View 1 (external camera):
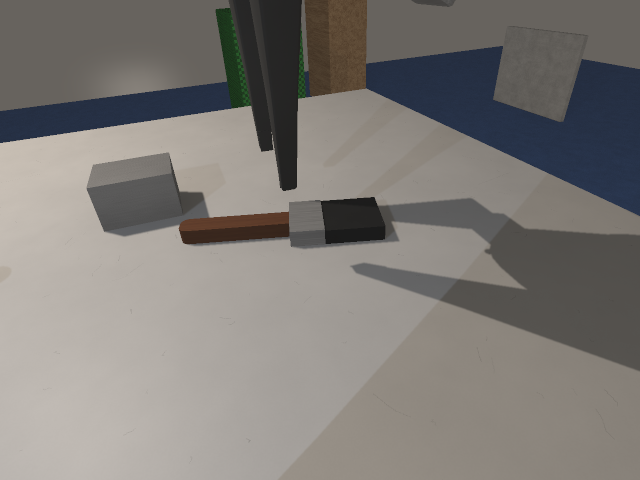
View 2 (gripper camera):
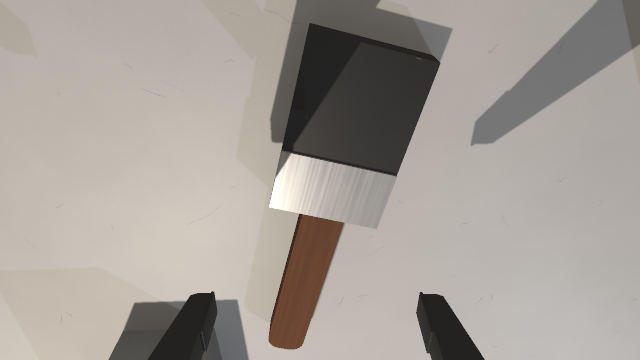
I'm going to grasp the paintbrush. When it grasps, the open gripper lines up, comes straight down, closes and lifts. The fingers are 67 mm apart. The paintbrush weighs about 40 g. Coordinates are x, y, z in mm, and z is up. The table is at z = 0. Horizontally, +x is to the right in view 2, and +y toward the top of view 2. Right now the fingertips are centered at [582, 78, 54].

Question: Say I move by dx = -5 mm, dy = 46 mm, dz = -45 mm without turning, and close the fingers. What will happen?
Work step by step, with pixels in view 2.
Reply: Open fingertips: [212, 121] and [392, 122]
Their height above the table: 9 mm
Way in: a finger hits the paintbrush at [396, 112].
Answer: A finger hits the paintbrush on the way in.
